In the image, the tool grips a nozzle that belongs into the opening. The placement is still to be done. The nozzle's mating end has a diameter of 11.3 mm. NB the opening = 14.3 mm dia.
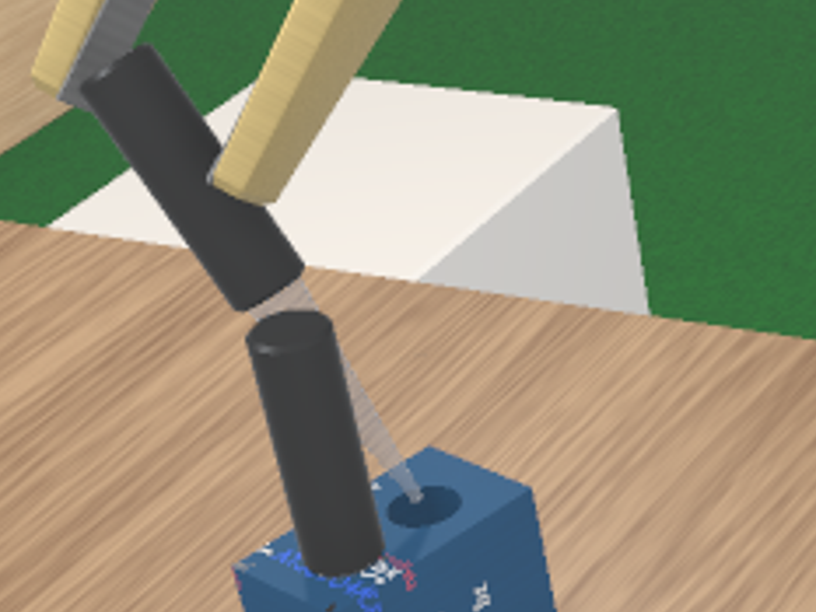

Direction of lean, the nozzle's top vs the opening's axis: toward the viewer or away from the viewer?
away

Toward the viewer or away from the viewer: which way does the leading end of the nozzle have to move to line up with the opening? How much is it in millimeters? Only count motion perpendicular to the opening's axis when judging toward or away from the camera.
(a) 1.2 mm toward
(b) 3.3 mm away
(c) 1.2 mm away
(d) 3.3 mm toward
b

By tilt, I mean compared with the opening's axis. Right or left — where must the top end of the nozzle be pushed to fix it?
It must be pushed to the right.
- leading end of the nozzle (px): (418, 499)
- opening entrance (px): (424, 506)
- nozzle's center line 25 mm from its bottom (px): (341, 388)
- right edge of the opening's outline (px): (461, 498)
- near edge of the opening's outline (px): (428, 525)
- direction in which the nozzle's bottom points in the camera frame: [0.51, 0.79, 0.33]
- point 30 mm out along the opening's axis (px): (393, 368)
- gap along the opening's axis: 3.8 mm
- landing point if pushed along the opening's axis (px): (422, 516)
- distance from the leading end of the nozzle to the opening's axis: 3.3 mm
